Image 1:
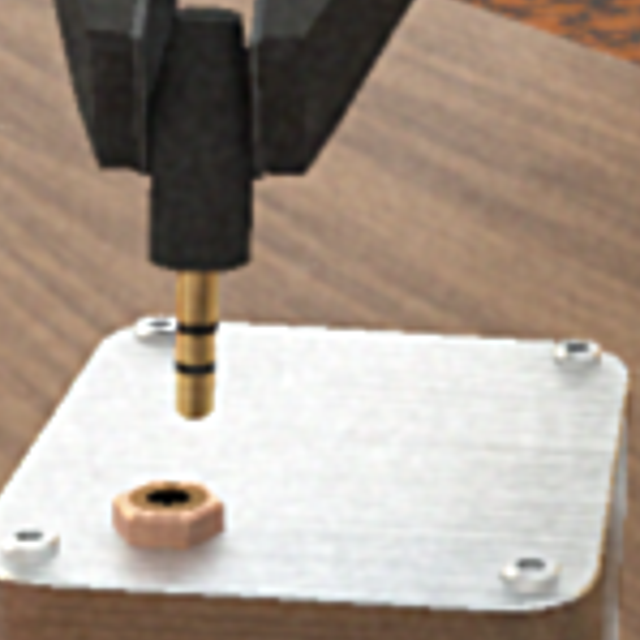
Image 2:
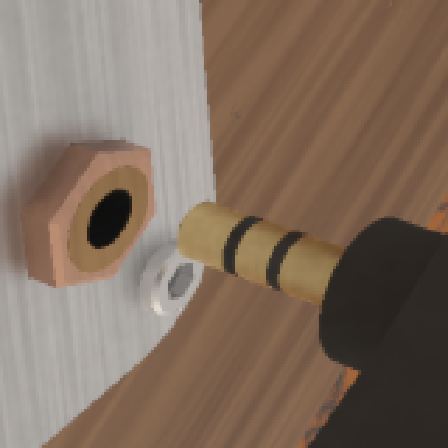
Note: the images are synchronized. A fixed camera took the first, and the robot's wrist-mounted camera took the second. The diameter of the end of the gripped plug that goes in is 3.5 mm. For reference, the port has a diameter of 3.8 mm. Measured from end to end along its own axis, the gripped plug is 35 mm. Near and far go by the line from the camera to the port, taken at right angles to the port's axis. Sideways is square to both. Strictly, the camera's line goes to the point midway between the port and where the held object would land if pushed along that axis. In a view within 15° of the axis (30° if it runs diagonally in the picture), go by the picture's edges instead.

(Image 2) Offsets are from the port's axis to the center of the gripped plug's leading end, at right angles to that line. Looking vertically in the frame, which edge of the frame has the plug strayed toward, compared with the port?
The top edge

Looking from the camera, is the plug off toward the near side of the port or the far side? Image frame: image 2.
Near side

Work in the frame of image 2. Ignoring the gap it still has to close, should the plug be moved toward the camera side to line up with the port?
No
